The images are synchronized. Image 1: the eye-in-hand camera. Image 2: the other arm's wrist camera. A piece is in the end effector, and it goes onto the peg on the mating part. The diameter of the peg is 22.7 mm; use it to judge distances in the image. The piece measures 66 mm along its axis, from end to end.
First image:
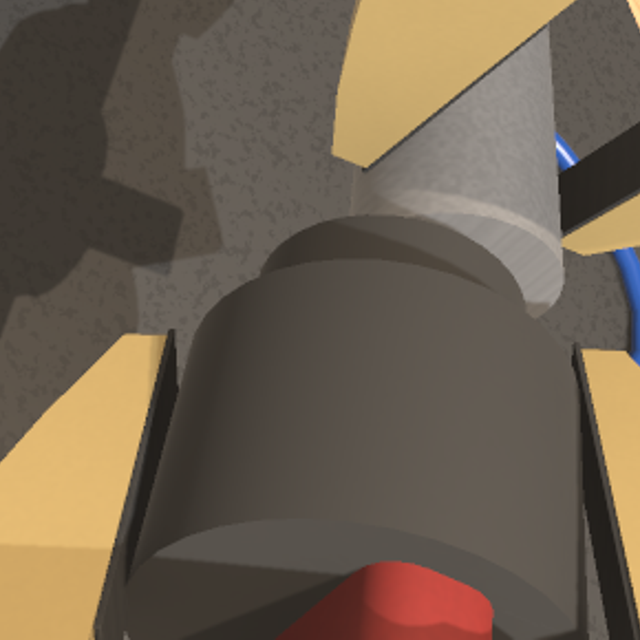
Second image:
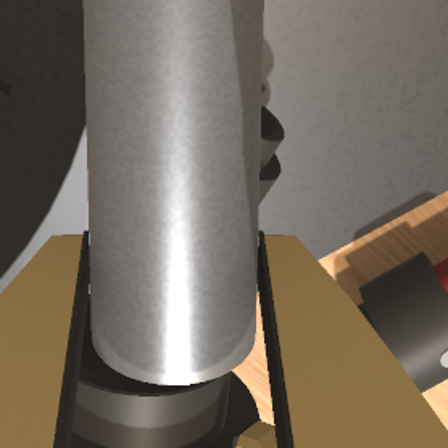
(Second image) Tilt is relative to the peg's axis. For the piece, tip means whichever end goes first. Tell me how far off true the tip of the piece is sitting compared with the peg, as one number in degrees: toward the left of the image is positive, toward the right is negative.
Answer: -6°
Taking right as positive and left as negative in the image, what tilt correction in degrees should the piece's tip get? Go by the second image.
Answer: -6°
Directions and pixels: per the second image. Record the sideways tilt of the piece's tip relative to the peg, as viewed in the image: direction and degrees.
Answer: Right, 6°
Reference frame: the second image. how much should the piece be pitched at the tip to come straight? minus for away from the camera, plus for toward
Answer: +5°
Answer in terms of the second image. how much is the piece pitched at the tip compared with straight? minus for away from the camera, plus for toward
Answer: -5°
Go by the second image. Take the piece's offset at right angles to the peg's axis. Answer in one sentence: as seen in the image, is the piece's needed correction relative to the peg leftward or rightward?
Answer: Its needed correction is rightward.
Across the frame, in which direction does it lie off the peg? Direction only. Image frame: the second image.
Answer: left
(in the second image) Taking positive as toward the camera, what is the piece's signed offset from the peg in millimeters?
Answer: -3.9 mm
